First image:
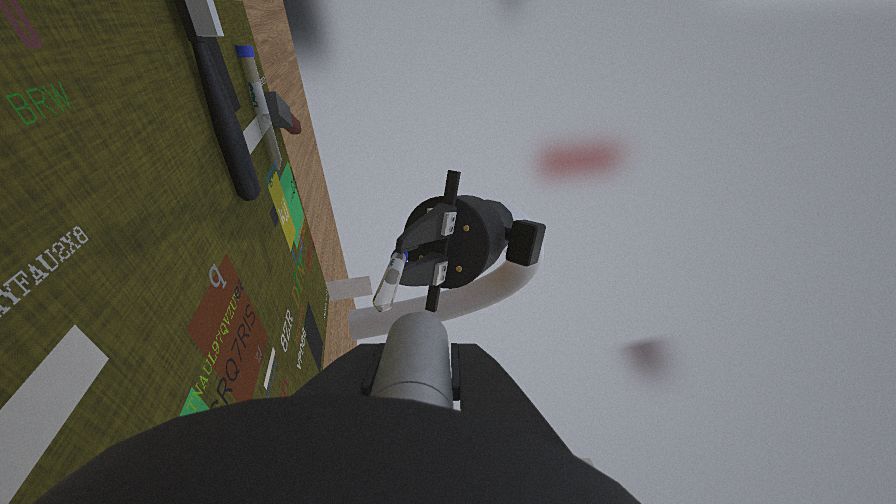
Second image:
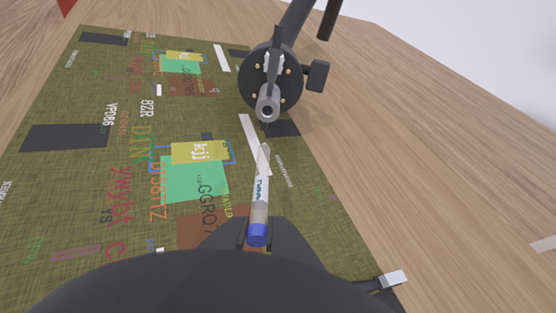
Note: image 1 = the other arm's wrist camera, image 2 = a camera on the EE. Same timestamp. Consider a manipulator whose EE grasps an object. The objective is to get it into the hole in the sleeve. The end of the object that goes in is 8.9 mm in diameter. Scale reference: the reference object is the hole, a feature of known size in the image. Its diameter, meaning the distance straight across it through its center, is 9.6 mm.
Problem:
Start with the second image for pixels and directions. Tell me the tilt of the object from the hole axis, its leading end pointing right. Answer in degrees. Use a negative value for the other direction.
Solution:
-1.4
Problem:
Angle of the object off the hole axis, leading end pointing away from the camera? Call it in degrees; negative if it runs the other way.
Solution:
-0.2
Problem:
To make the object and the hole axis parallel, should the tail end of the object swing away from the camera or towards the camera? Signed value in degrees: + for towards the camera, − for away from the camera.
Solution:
+0.2
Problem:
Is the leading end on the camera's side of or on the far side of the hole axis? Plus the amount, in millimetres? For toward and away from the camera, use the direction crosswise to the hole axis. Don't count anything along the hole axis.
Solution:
Far side, 16.7 mm
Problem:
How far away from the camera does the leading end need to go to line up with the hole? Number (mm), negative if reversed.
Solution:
-16.7
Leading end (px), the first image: [380, 309]
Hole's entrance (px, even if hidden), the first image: [417, 340]
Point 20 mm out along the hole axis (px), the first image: [420, 316]
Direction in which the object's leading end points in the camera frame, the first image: [0.04, 0.25, -0.97]
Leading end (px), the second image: [264, 143]
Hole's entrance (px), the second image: [267, 111]
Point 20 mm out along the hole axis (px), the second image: [265, 122]
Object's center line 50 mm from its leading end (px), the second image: [261, 188]
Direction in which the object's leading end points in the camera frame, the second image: [-0.01, -0.60, 0.80]
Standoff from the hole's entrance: 24.2 mm
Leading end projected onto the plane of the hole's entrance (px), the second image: [266, 128]
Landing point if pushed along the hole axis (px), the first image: [368, 337]
